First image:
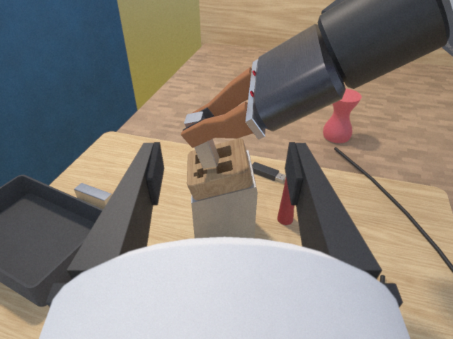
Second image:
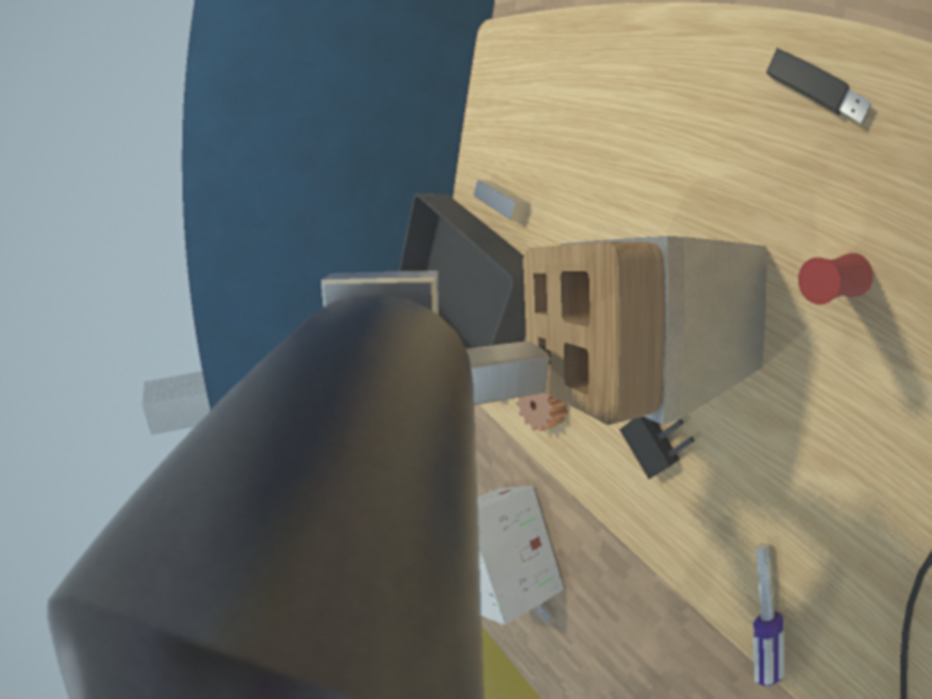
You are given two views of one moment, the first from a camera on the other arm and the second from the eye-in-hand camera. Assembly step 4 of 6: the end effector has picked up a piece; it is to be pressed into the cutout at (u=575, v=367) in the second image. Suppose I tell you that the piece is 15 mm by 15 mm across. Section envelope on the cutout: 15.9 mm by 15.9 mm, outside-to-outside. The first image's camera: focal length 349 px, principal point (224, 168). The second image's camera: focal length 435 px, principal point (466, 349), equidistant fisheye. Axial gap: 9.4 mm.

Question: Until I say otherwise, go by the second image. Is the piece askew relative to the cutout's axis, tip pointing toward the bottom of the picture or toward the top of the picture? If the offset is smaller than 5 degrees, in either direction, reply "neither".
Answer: neither
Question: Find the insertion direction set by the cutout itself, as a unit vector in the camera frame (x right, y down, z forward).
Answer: [0.94, -0.12, 0.31]
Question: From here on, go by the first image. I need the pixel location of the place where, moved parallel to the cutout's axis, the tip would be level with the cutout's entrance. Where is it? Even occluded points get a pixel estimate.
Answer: (213, 169)
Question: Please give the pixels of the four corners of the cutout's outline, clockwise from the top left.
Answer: (215, 164), (231, 159), (232, 170), (216, 174)
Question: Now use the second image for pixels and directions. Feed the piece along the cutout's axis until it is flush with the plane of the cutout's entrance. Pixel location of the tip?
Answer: (560, 363)
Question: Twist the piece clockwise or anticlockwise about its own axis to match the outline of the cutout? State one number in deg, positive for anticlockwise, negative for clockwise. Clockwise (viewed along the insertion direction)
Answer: 10
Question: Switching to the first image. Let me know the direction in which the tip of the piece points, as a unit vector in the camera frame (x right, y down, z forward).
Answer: [0.27, 0.74, 0.61]
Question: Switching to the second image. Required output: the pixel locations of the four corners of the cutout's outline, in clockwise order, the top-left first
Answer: (563, 341), (588, 349), (588, 396), (563, 384)
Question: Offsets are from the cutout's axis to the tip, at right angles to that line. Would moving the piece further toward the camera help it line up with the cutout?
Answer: Yes
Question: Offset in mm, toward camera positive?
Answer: -10.1 mm
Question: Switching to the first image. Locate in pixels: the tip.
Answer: (210, 162)
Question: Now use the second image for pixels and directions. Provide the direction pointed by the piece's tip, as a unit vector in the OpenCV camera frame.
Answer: [0.94, -0.12, 0.31]
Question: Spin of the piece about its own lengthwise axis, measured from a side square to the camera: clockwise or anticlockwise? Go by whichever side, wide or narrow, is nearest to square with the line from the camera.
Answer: clockwise
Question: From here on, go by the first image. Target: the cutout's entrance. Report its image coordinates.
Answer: (224, 167)
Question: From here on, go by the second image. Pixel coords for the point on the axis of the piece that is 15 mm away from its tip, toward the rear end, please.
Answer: (498, 372)
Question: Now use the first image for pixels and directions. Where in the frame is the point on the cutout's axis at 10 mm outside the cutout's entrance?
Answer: (221, 159)
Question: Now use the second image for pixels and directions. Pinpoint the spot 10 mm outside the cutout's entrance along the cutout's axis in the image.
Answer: (550, 372)
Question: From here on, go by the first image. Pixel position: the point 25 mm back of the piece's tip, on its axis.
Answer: (202, 141)
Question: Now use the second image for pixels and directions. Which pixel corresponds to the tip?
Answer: (537, 366)
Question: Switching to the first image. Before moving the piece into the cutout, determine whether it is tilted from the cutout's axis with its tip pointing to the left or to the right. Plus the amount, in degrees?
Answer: 0 degrees
